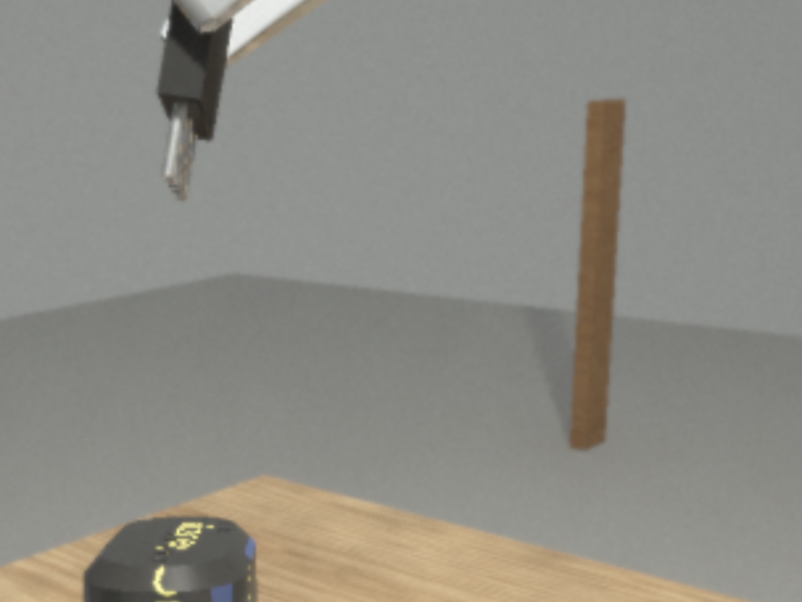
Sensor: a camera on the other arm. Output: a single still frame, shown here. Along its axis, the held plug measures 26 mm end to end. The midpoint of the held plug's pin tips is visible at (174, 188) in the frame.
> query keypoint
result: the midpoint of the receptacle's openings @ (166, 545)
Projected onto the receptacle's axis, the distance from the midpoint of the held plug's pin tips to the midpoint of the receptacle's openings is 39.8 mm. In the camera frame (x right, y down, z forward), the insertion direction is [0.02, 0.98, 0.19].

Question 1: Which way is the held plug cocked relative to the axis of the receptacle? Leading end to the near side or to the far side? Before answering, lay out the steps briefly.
If it were straight, the held plug would be seen about 93° from end-on
It's seen about 99° from end-on
Its rear end leans 99 - 93 = 6° to the far side, so its leading end points to the near side
So: near side
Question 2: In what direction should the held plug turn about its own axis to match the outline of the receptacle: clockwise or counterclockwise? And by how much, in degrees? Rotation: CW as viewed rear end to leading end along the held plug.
clockwise, 1°
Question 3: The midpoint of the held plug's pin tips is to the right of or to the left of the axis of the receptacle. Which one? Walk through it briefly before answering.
Leading end at (174, 188), receptacle at (166, 545)
Gap along the axis ≈ 39.8 mm
Pushed straight in, it lands at (184, 547)
Its miss has a component of 17.4 px right
Scale that way ≈ 8.73 px/mm
Offset = 17.4 / 8.73 = 2.0 mm
So: right
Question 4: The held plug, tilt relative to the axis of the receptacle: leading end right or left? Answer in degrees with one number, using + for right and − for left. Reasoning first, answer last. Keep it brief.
Leading end at (174, 188)
10 mm back along its center line: (190, 95)
If it were straight, that would be at (171, 92)
The difference has a component of 18.4 px right
At about 9.33 px/mm, that's 18.4 / 9.33 = 2.0 mm
Its rear end leans asin(2.0 / 10) = 12° that way, so its leading end points left
So: -12
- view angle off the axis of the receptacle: 78°
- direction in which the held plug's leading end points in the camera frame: [-0.17, 0.98, 0.08]
